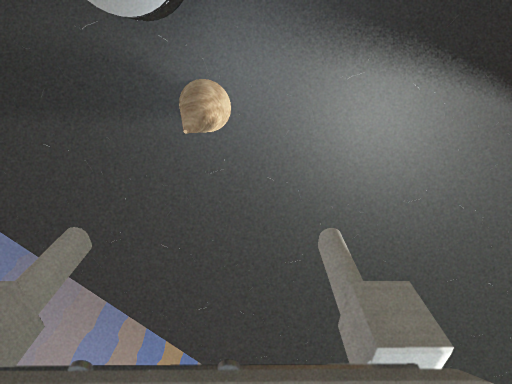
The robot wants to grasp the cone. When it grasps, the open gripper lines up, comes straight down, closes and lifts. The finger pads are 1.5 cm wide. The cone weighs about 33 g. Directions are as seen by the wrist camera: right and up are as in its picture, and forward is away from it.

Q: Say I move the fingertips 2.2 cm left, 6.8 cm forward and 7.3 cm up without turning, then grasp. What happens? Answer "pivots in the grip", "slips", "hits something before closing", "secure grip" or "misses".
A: secure grip

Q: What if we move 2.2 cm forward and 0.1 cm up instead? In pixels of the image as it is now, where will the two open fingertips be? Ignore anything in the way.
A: (116, 228) and (308, 229)

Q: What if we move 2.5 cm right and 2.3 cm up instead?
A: (143, 189) and (369, 190)

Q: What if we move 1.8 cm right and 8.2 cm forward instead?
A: (179, 219) and (315, 219)
